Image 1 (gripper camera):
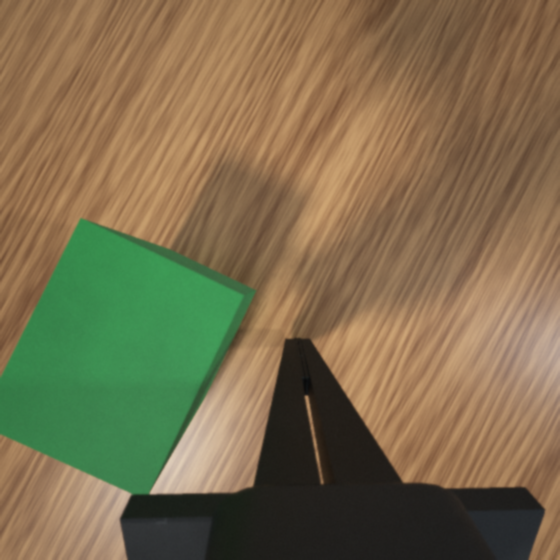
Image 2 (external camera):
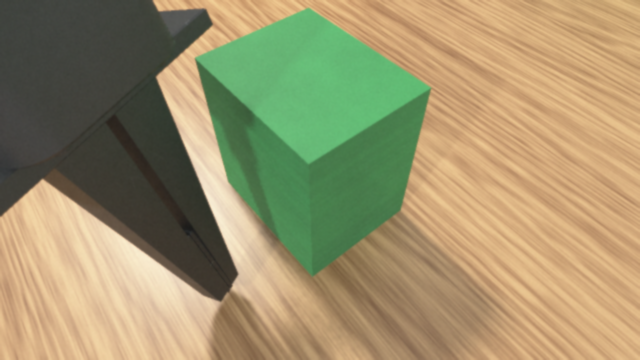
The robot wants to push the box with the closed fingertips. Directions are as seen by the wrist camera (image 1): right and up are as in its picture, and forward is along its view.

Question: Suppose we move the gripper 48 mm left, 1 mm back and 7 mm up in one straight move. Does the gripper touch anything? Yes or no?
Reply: Yes

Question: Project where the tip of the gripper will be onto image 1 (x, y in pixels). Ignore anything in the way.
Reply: [208, 332]

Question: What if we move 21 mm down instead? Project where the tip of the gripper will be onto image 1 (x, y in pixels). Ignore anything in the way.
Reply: [297, 384]

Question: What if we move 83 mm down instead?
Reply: [297, 498]

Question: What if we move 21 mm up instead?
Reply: [297, 305]
